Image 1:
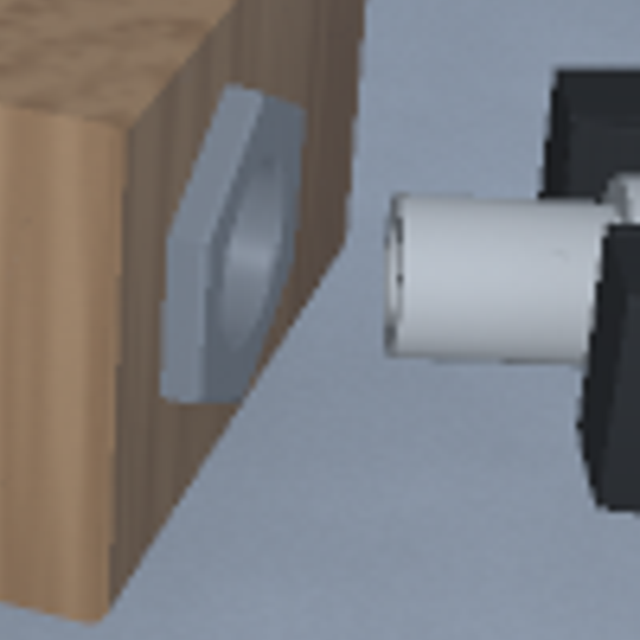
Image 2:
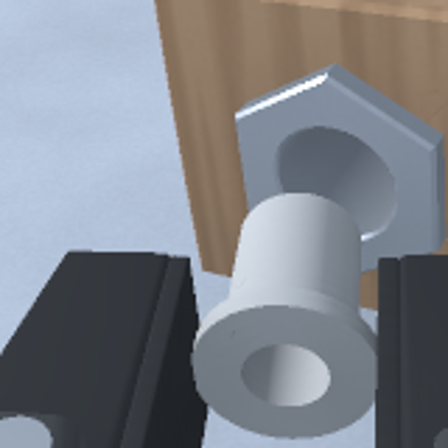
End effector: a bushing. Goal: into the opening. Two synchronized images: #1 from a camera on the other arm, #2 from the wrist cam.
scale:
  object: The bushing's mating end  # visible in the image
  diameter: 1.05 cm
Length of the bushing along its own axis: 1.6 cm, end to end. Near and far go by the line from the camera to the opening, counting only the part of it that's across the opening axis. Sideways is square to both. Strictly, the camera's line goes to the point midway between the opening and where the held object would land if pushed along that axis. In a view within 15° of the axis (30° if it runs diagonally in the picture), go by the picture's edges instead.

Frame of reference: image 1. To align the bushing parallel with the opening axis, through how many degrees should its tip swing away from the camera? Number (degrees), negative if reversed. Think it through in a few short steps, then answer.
If it were straight, the bushing would be seen about 78° from end-on
It's seen about 96° from end-on
Its tail end leans 96 - 78 = 18° away from the camera, so its tip points toward the camera
Final answer: 18

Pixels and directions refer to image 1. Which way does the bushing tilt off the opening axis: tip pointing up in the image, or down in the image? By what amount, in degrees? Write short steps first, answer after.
Tip at [392, 275]
10 mm back along its center line: [548, 282]
If it were straight, that would be at [545, 309]
The difference has a component of 27.1 px up in the image
At about 15.84 px/mm, that's 27.1 / 15.84 = 1.7 mm
Its tail end leans asin(1.7 / 10) = 10° that way, so its tip points down in the image
Final answer: 10 degrees down

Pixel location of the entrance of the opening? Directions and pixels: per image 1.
[253, 252]

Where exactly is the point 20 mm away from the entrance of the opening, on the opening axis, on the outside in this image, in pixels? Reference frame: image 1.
[558, 320]

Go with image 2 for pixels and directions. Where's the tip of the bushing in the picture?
[301, 242]

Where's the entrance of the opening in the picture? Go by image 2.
[334, 185]

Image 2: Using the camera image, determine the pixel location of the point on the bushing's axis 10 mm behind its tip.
[291, 321]

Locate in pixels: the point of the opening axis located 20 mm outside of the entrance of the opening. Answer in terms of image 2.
[233, 322]

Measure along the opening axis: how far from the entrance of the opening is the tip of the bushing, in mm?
9.0 mm

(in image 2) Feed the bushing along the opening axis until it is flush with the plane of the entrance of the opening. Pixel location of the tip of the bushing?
[341, 186]

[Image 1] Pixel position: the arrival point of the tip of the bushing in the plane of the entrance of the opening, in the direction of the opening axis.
[257, 246]

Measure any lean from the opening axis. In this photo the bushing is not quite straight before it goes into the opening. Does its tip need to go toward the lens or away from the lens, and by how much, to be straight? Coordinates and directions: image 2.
Toward the lens, 11°
